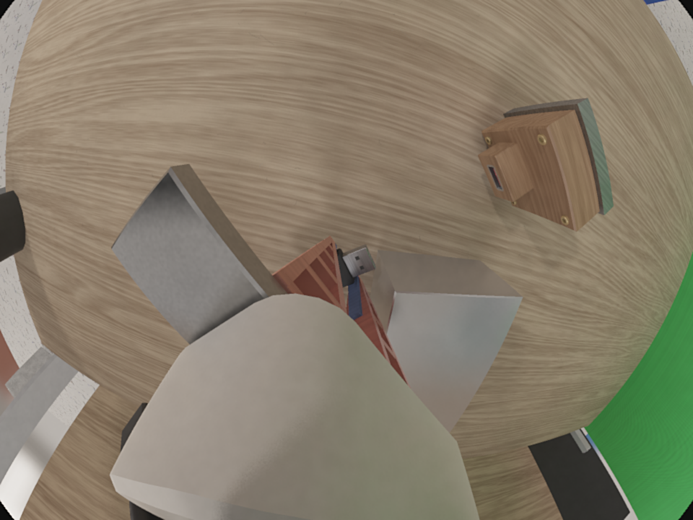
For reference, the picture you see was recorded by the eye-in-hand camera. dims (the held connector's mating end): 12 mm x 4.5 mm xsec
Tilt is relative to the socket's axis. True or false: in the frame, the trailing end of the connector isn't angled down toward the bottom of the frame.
True
